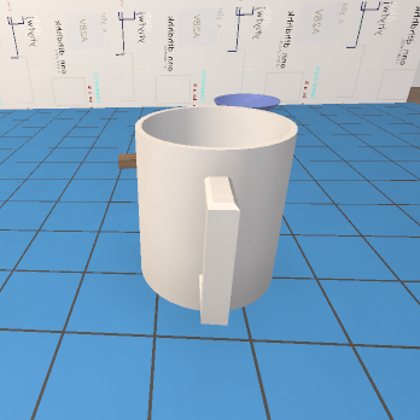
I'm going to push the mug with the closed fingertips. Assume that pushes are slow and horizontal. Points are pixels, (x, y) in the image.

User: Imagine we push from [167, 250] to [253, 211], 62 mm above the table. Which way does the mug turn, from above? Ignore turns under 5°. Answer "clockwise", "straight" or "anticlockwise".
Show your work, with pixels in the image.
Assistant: In the image, it goes mostly right.
The center of mass is at [208, 216]. Projected to the push's height, it's at [210, 182].
The push's line passes below the center of mass.
Pushing right, below the center of mass, turns it counterclockwise.
Answer: anticlockwise
